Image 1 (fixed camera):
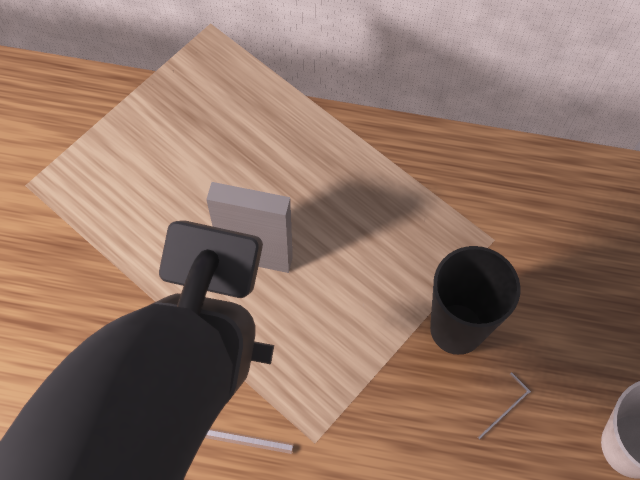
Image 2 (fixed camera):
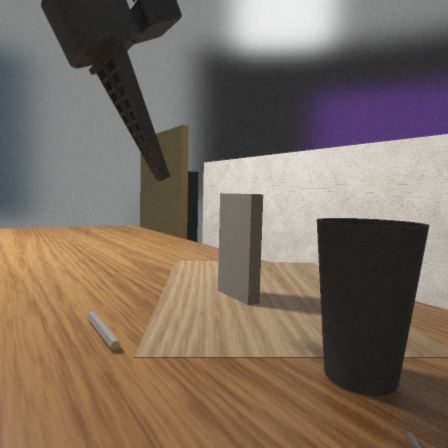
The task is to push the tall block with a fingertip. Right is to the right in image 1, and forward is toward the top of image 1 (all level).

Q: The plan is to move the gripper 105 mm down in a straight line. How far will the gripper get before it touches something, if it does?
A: All the way
